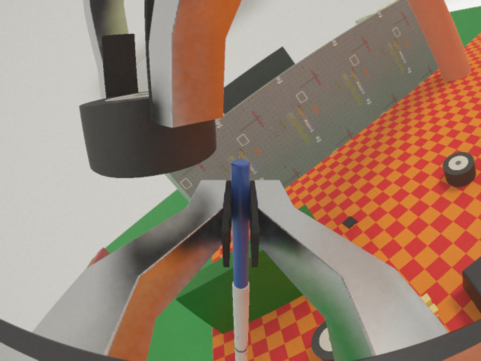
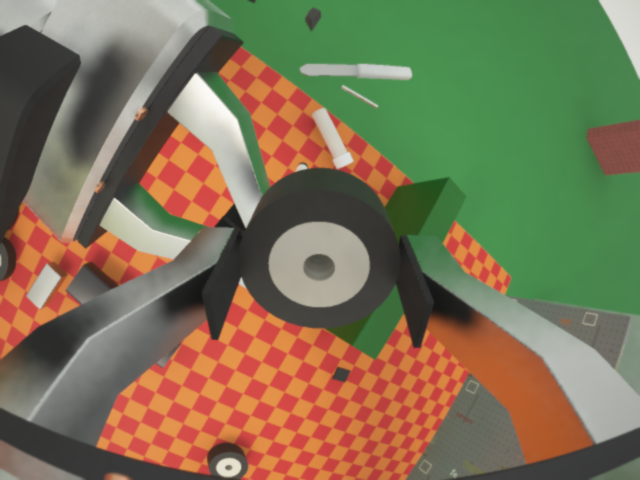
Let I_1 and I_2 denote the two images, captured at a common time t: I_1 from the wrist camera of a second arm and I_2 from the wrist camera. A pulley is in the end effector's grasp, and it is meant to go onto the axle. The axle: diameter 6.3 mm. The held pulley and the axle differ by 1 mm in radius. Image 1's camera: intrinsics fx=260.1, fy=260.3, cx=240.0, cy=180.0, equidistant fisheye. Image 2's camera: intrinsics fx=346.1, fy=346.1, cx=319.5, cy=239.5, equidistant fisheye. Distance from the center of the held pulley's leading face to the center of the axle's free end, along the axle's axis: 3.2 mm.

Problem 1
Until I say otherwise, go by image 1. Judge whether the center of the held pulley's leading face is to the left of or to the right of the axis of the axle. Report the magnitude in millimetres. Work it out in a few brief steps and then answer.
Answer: Leading end at (152, 153), axle at (240, 162)
Gap along the axis ≈ 3.2 mm
Pushed straight on, it lands at (154, 162)
Its miss has a component of 86.8 px to the left
Scale that way ≈ 3.06 px/mm
Offset = 86.8 / 3.06 = 28.4 mm
Final answer: left, 28.4 mm

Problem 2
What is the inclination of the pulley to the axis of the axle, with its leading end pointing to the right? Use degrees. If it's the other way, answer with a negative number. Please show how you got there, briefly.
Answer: Leading end at (152, 153)
10 mm back along its center line: (149, 124)
If it were straight, that would be at (149, 124)
The difference has a component of 0.5 px to the left
At about 3.03 px/mm, that's 0.5 / 3.03 = 0.2 mm
Its back end leans asin(0.2 / 10) = 1° that way, so its leading end points to the right
Final answer: 1

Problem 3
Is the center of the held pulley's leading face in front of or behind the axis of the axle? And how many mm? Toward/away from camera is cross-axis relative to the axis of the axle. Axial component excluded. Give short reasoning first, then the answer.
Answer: Image 1: leading end at (152, 153), axle at (240, 162)
Image 2: leading end at (320, 233), axle at (263, 280)
Let g be the gap along the axis, d the offset away from image 1's camera, and s the offset to the right in image 1
s ≈ -28.4 mm
In image 1 it looks 3.1 mm out along the axis: 0.93 g + 0.35 d + 0.06 s = 3.1
In image 2 it looks 12.0 mm across the axis (right is positive): 0.97 d - 0.23 s = 12.0
Solving: g = 3.0 mm, d = 5.6 mm
Final answer: behind, 5.6 mm
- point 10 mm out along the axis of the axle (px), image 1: (240, 131)
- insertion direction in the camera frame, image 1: [0.00, 0.91, 0.42]
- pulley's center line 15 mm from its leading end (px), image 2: (319, 258)
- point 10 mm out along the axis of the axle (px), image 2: (257, 297)
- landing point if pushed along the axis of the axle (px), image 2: (320, 229)
